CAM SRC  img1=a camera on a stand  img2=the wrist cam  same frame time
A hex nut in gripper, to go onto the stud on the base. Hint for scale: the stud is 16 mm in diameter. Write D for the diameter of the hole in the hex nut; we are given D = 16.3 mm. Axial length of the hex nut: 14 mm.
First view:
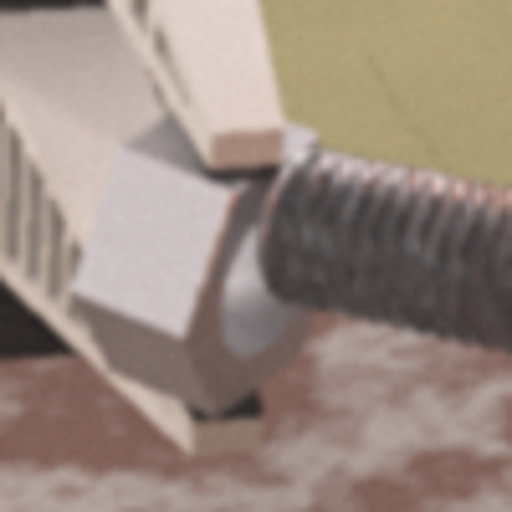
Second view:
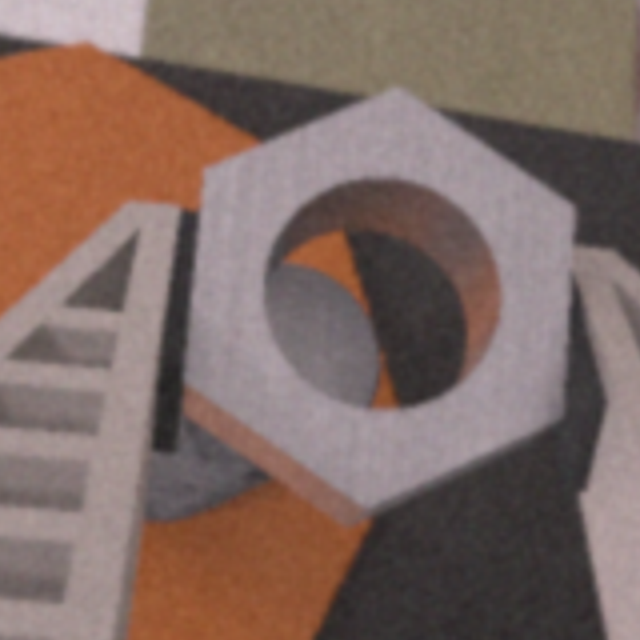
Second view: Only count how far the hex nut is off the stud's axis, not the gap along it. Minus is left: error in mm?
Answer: 5.3 mm

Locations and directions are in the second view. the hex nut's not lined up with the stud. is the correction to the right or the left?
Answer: to the left

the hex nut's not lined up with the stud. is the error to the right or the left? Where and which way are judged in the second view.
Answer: to the right

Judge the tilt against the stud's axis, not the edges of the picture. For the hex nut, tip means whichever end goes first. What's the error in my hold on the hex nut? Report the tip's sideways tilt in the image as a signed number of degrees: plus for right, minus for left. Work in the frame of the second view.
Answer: 9.8°

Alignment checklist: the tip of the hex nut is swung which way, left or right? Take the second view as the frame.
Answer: right

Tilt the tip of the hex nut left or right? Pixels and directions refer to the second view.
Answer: Left

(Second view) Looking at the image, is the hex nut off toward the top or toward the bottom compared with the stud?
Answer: It's off toward the top of the image.
